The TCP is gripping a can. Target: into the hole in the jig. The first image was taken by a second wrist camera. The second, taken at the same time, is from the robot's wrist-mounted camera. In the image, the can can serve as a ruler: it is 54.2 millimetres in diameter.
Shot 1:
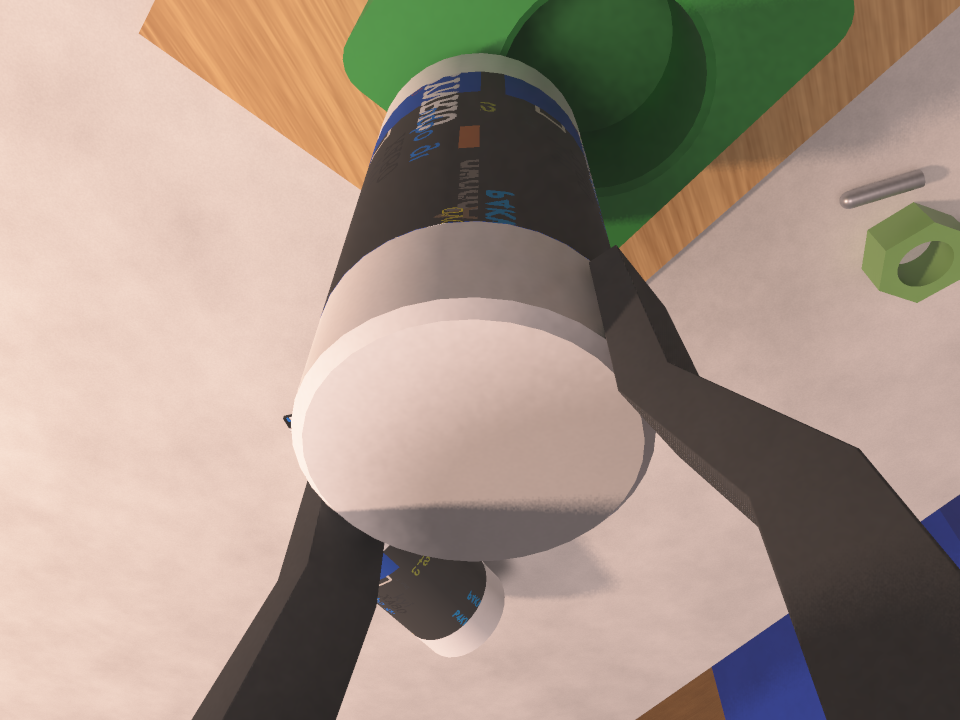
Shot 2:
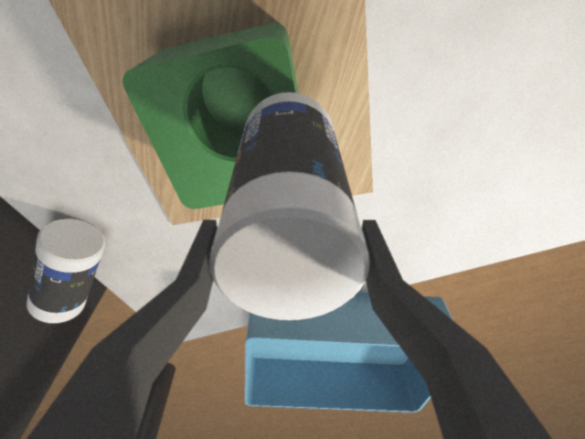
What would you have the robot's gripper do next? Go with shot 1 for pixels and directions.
Shift the can 35.1 mm to the right and 6.4 mm toward the viewer. Then slide it straight in.

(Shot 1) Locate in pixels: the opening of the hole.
(603, 95)

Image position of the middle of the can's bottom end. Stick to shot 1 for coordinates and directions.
(479, 155)

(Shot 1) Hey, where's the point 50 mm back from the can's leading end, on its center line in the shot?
(477, 247)

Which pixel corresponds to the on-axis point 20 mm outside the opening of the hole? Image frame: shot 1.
(614, 122)

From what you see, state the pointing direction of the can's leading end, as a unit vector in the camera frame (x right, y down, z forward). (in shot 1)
[0.01, -0.62, 0.78]

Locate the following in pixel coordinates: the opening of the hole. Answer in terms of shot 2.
(232, 117)

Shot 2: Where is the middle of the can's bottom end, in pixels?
(288, 137)

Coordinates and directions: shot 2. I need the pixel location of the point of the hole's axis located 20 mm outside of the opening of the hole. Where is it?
(227, 130)

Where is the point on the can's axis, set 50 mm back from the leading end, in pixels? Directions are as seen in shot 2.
(289, 179)

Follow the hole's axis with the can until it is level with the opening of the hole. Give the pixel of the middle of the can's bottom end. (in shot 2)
(288, 133)

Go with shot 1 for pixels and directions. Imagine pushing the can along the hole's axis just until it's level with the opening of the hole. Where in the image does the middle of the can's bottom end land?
(479, 146)
